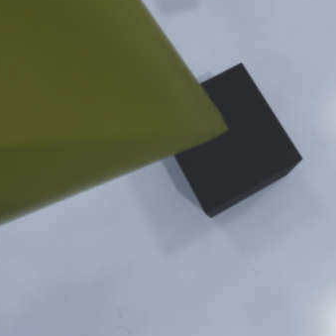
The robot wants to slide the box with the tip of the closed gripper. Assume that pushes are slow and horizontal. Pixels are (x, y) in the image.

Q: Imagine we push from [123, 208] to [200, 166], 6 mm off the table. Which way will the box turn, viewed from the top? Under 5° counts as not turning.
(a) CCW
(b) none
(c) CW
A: b
